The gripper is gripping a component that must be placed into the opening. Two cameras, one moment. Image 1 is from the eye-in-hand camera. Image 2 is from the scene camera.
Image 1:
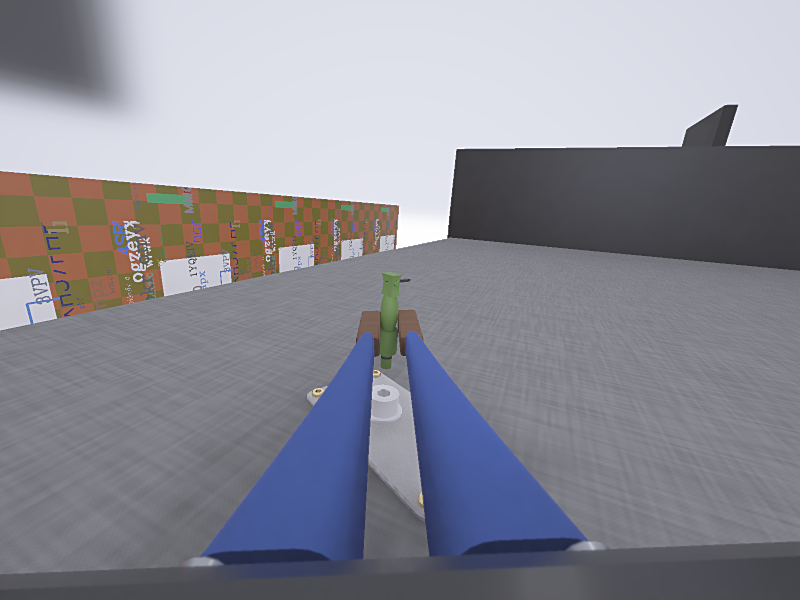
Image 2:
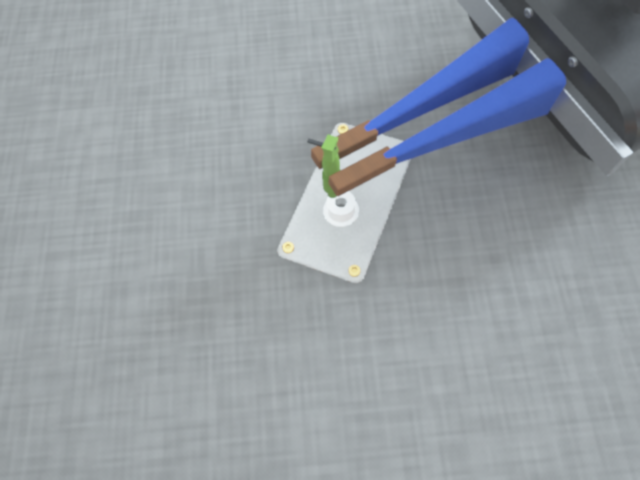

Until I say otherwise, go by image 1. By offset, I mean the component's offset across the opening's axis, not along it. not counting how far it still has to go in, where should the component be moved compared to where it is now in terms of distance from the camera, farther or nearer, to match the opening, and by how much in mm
nearer, 4 mm

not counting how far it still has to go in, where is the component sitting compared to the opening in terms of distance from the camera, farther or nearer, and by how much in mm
farther, 4 mm
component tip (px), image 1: (385, 366)
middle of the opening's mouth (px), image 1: (383, 392)
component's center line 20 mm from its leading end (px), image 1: (388, 327)
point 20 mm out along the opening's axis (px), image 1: (385, 354)
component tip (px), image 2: (332, 194)
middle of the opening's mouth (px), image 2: (340, 202)
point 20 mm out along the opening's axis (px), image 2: (340, 182)
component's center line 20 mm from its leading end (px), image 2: (331, 173)
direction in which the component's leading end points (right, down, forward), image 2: [0.04, 0.45, 0.89]
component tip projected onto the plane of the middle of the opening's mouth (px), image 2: (333, 205)
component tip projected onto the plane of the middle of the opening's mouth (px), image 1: (384, 388)
